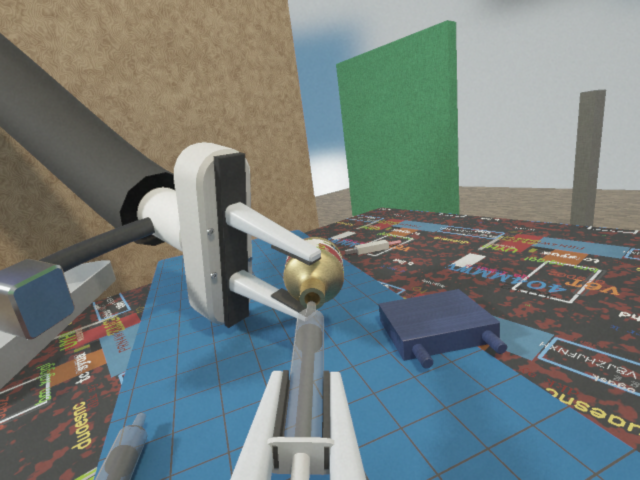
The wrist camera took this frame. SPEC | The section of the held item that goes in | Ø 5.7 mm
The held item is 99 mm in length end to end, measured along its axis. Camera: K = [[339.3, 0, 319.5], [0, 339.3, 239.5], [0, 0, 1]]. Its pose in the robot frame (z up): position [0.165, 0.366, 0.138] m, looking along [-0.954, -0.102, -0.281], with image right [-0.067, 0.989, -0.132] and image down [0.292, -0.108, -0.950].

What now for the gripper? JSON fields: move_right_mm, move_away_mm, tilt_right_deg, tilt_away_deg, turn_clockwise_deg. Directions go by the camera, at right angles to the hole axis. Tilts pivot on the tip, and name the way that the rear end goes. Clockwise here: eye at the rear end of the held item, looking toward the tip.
{"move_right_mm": 0.2, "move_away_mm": 1.7, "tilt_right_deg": 0, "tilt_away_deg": 0, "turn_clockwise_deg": 0}
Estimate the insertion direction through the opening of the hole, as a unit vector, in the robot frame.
[-0.99, -0.04, 0.11]
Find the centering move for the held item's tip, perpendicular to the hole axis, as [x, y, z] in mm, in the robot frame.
[-0.2, -0.2, -1.7]
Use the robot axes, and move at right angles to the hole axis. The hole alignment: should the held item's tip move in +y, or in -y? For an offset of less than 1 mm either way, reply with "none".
none
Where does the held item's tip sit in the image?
(311, 305)
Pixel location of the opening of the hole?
(312, 299)
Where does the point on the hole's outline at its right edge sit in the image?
(320, 299)
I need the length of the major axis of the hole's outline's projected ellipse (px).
16 px
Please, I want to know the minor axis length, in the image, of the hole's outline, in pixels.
14 px
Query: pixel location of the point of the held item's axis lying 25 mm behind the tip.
(309, 335)
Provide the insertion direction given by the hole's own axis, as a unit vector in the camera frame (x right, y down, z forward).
[0.02, -0.39, 0.92]
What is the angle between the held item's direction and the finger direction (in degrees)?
0 degrees
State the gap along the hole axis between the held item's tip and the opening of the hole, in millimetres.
8.5 mm
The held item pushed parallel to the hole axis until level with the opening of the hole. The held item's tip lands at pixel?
(312, 296)
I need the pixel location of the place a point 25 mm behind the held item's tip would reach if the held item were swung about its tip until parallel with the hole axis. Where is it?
(309, 335)
